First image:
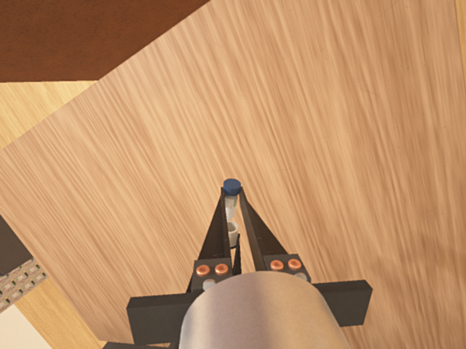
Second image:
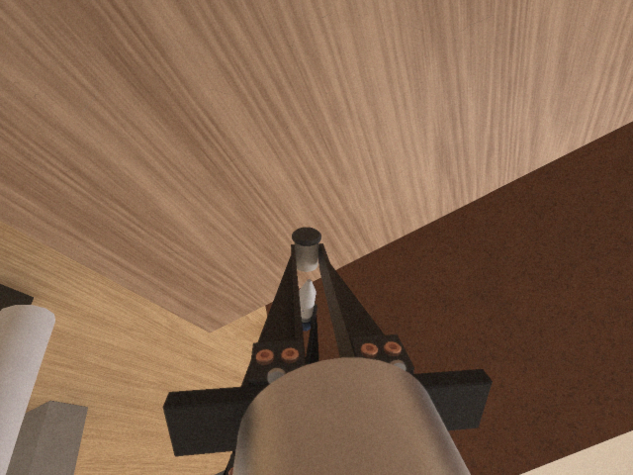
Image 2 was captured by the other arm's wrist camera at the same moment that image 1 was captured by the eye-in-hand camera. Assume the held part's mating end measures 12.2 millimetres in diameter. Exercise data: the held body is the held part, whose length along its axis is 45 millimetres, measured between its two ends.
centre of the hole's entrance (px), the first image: (230,226)
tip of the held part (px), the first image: (227,221)
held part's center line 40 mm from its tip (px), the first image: (231,188)
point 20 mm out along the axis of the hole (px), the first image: (230,212)
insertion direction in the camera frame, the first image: [-0.02, 0.81, 0.58]
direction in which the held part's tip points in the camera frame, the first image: [-0.10, 0.82, 0.57]
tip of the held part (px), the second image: (309,280)
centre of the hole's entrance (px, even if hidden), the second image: (306,264)
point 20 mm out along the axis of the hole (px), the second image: (305,285)
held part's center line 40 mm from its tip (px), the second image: (304,318)
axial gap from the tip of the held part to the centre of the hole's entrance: 11.6 mm
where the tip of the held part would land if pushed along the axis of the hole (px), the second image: (309,267)
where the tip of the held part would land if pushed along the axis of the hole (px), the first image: (227,229)
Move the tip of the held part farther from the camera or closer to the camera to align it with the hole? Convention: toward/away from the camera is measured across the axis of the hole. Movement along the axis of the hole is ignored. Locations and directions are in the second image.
farther
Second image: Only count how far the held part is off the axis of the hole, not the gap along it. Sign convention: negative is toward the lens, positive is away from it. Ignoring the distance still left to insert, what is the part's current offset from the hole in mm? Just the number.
-3.6
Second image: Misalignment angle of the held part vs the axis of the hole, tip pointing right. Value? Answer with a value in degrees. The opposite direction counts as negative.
5
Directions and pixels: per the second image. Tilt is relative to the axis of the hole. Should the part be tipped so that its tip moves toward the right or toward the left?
Its tip should move toward the left.
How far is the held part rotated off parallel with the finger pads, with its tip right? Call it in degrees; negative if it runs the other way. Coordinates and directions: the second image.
5
